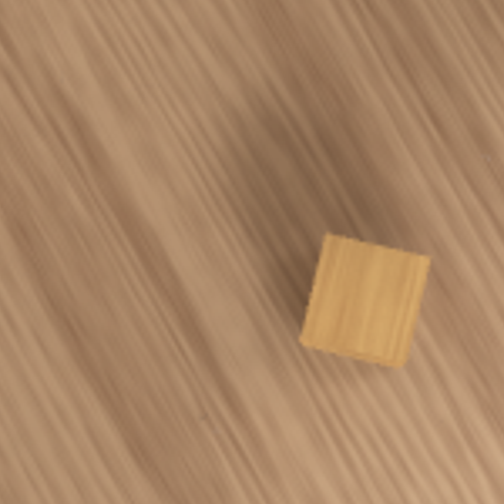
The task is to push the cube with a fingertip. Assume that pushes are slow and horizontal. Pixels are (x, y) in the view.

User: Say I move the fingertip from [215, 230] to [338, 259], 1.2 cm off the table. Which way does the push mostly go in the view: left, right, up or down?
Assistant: right

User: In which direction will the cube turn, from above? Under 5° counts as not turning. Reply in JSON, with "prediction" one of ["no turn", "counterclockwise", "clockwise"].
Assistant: {"prediction": "clockwise"}
